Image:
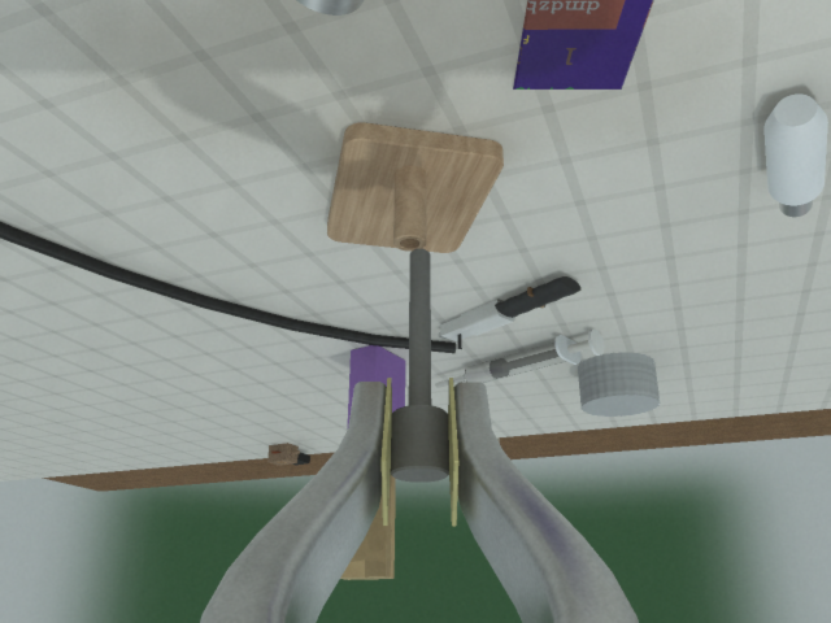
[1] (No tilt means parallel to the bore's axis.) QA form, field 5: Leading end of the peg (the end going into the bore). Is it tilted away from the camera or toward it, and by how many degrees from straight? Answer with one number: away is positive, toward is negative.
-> 3°

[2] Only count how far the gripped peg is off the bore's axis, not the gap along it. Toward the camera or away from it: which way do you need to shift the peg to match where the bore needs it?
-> Away

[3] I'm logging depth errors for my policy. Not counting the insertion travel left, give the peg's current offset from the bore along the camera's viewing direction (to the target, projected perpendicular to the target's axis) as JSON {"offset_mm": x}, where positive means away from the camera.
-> {"offset_mm": -8.2}

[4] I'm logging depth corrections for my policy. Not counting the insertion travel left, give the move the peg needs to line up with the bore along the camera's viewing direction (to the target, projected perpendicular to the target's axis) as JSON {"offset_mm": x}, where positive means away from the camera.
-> {"offset_mm": 8.2}

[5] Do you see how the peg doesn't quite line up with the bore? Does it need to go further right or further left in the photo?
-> It needs to go further left.

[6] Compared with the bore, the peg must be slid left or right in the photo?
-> Left
